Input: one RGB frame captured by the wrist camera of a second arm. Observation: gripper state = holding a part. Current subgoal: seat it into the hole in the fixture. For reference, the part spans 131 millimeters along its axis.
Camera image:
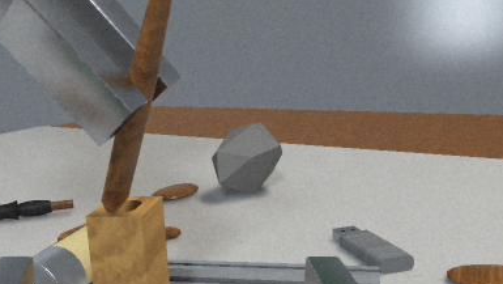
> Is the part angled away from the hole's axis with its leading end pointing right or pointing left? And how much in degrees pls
14° left
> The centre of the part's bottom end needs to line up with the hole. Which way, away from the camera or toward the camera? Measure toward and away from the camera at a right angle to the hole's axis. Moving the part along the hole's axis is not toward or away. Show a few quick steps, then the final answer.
Leading end at x=113, y=207, hole at x=125, y=206
Gap along the axis ≈ 2.5 mm
Pushed straight in, it lands at x=114, y=214
Its miss has a component of 7.0 px toward the camera
Scale that way ≈ 0.83 px/mm
Offset = 7.0 / 0.83 = 8.4 mm
Answer: away
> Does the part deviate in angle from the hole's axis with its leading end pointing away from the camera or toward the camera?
away
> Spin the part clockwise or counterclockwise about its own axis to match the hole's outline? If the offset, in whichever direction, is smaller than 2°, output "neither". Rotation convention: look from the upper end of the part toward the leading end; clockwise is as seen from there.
counterclockwise
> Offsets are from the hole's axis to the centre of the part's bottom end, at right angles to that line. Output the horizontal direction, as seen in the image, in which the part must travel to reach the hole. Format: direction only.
right
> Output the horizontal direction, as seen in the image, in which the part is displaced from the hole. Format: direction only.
left
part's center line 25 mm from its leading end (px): x=127, y=144
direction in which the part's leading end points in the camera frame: [-0.21, 0.77, 0.60]
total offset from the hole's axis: 9.4 mm
